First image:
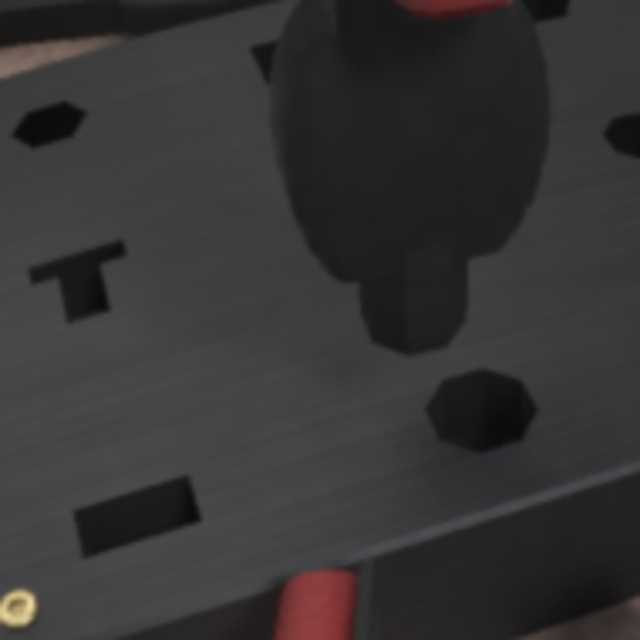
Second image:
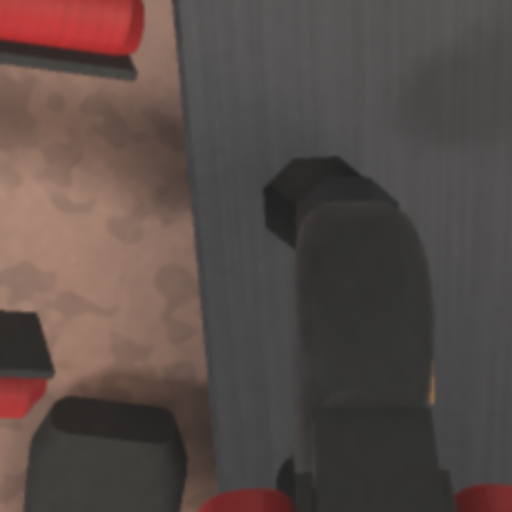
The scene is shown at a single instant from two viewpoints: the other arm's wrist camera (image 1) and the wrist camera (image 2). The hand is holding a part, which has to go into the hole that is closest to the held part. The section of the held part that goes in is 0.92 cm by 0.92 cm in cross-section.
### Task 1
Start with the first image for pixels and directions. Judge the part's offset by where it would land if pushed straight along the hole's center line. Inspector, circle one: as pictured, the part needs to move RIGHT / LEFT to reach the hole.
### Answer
Right
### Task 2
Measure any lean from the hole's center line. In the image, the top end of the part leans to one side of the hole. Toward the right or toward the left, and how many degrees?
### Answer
Toward the right, 2°
